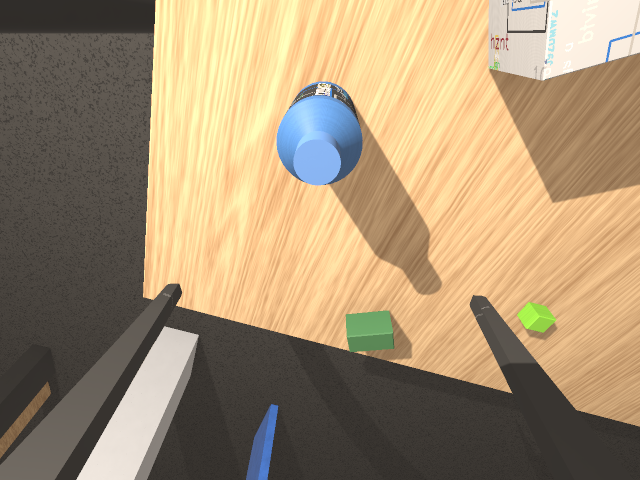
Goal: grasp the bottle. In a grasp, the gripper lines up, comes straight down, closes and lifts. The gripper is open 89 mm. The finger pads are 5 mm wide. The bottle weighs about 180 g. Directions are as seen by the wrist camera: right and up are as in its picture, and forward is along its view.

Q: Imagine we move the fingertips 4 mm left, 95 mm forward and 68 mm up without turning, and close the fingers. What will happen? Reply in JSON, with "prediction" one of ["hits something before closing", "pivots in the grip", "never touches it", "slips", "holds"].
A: {"prediction": "holds"}

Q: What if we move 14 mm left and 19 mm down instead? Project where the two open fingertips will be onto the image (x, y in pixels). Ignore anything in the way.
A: (137, 349) and (426, 362)

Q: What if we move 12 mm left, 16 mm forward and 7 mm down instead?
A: (168, 301) and (415, 311)

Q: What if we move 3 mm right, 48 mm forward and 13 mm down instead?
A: (234, 299) and (427, 307)
